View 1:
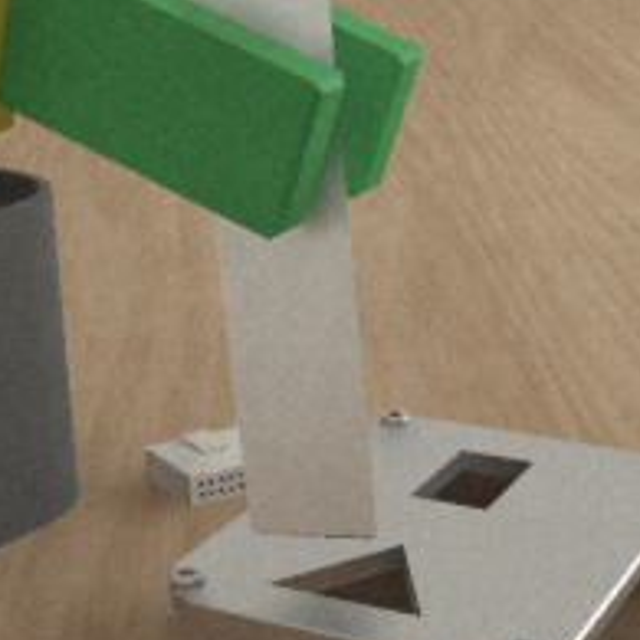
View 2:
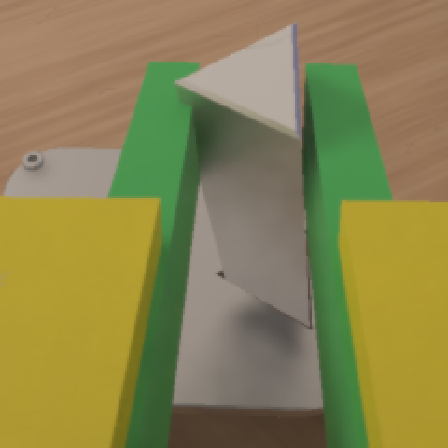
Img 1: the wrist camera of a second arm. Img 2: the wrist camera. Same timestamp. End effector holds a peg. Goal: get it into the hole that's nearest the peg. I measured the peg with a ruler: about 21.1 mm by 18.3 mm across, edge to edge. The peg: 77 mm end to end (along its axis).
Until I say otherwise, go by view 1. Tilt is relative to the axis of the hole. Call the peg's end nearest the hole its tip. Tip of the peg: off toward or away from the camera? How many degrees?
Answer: Toward, 8°
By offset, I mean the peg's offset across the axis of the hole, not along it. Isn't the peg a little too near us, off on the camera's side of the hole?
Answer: No
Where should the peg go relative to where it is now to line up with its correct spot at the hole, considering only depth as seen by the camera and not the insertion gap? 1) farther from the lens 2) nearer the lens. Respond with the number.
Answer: 2
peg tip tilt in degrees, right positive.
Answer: 6
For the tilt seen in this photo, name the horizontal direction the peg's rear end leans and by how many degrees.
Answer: Left, 6°
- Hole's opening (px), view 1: [363, 580]
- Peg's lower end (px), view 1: [330, 526]
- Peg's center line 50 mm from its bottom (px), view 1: [295, 182]
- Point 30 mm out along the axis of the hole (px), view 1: [365, 392]
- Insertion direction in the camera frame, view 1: [0.00, 0.86, 0.51]
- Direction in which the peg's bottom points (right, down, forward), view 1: [0.09, 0.92, 0.39]
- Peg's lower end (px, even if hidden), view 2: [280, 279]
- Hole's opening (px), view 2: [278, 275]
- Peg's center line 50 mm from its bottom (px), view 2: [267, 169]
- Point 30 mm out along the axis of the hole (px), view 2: [283, 200]
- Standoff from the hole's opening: 8.0 mm
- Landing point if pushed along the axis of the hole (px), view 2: [279, 297]
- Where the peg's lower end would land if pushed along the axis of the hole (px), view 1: [330, 574]
